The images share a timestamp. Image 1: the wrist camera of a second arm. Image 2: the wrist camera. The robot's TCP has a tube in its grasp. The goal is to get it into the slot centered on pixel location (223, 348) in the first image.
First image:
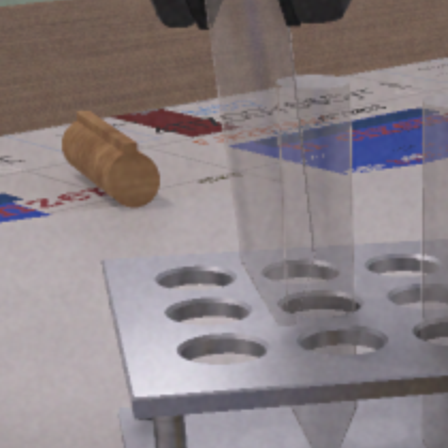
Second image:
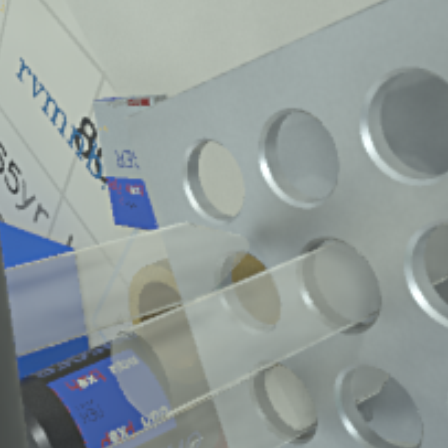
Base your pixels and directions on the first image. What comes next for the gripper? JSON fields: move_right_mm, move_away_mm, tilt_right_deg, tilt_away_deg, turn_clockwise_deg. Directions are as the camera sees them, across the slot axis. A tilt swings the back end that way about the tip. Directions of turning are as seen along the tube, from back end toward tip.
{"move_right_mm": -10.5, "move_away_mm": -6.2, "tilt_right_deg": 4, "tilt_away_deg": -1, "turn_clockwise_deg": 0}
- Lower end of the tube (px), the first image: (286, 323)
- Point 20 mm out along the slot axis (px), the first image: (214, 224)
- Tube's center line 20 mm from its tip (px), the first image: (271, 201)
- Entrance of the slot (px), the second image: (211, 182)
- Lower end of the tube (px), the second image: (242, 244)
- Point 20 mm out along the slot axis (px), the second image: (117, 214)
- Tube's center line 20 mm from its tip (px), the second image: (146, 273)
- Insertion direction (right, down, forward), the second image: [0.86, -0.28, 0.43]
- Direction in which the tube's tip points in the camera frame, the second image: [0.87, -0.21, 0.45]
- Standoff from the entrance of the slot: 1.8 mm
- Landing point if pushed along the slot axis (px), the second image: (250, 241)
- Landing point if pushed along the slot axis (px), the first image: (286, 334)
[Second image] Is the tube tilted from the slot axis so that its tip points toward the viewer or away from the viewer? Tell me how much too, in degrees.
2 degrees away
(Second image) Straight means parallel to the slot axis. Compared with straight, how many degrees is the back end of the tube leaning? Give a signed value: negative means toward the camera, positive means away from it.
-2°
